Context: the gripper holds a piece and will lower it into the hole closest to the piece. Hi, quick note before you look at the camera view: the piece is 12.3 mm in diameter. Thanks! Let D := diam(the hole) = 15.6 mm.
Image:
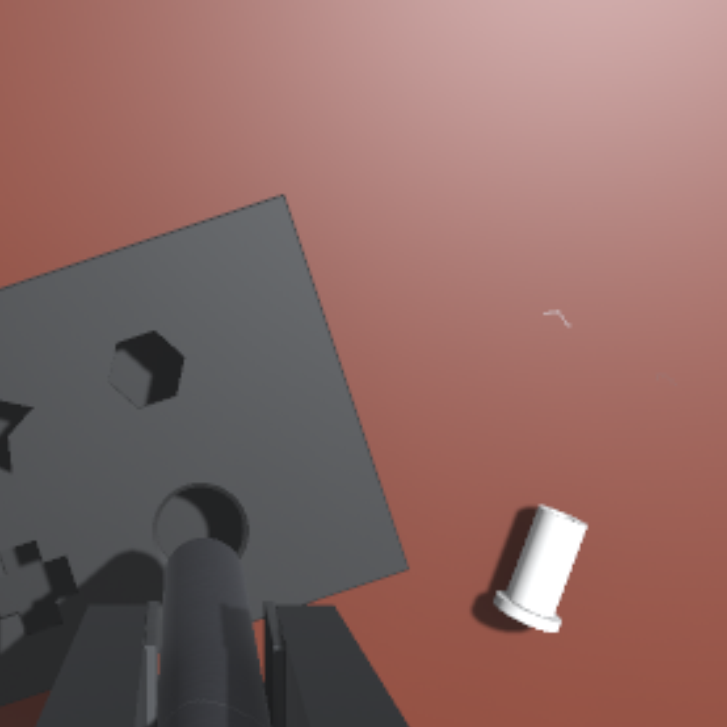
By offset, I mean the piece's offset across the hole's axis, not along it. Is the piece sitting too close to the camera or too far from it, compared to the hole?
Too close

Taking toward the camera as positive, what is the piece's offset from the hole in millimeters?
0.9 mm
